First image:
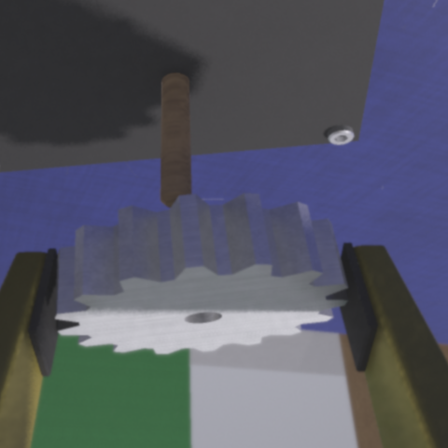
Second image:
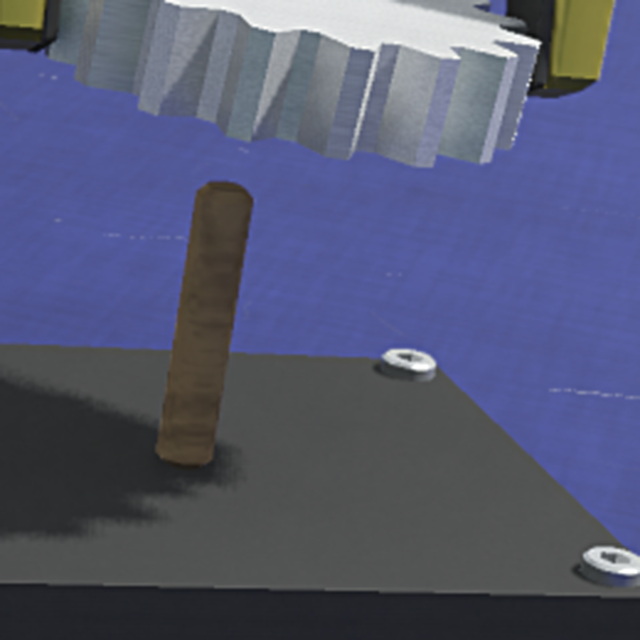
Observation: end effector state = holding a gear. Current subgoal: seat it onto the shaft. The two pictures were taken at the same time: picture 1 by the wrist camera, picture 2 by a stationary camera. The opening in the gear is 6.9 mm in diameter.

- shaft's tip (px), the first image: [176, 204]
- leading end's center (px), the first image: [196, 256]
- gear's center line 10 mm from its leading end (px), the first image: [202, 309]
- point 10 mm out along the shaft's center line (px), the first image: [176, 251]
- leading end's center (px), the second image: [276, 90]
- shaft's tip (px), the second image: [226, 186]
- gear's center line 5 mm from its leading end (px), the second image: [287, 46]
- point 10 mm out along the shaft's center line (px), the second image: [240, 98]
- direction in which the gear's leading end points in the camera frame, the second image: [-0.18, 0.90, 0.41]
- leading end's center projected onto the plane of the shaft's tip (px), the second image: [260, 189]
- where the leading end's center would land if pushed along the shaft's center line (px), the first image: [195, 203]

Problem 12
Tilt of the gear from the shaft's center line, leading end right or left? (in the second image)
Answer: left
